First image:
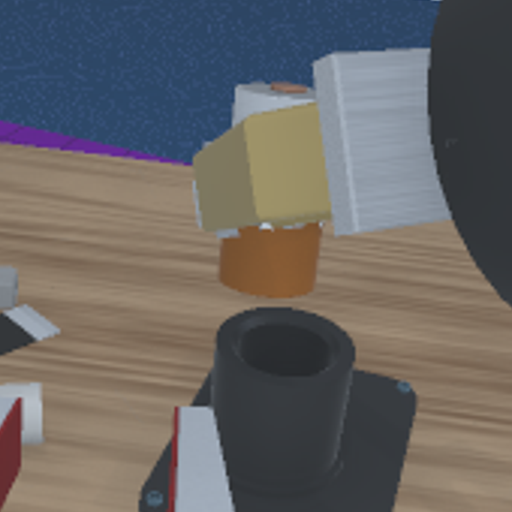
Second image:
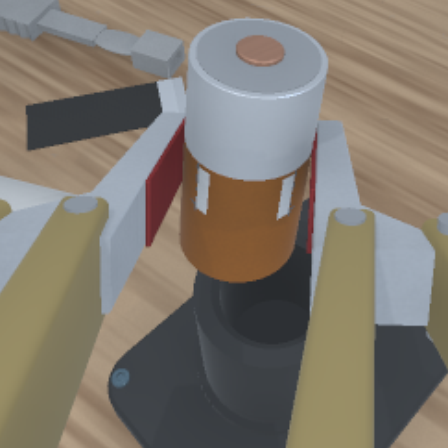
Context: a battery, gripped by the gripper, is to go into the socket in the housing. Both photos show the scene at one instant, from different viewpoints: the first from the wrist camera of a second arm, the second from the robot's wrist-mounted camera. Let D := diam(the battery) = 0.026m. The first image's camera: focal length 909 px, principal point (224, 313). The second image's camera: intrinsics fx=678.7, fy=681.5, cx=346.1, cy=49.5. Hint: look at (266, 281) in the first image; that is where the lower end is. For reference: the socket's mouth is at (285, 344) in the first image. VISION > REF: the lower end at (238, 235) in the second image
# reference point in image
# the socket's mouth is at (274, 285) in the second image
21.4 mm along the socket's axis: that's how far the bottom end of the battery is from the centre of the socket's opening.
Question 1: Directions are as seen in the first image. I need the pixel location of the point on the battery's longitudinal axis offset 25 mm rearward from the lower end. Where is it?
(276, 189)
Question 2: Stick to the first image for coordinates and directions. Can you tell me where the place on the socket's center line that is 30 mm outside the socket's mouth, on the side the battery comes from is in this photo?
(298, 250)
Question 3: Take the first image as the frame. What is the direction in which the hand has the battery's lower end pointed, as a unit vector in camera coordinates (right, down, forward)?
[-0.09, 0.93, 0.36]
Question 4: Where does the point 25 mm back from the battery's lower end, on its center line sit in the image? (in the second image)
(248, 153)
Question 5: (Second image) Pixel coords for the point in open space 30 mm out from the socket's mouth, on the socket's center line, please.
(274, 218)
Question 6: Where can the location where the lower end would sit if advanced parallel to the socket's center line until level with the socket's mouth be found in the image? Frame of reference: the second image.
(241, 281)
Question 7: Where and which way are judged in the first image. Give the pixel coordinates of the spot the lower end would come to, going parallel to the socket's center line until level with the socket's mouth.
(258, 347)
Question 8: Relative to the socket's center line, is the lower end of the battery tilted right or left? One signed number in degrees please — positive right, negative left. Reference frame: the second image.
-7
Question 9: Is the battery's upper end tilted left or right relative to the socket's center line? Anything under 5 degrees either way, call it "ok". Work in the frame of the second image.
Right
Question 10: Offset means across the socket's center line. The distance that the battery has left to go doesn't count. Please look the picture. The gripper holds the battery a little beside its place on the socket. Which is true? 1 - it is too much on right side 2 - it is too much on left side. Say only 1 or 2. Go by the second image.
2
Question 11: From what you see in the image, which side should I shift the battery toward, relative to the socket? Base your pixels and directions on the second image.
The right
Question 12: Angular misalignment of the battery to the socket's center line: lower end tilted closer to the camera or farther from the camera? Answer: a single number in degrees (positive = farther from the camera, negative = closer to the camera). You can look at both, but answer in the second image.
-9
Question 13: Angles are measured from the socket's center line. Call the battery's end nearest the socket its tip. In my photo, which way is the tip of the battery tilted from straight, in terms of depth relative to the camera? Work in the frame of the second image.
Toward the camera
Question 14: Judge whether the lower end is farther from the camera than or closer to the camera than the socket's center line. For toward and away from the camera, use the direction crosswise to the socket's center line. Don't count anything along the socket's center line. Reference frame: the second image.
Farther
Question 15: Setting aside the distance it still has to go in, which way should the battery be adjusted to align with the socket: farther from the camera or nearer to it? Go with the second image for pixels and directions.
Nearer
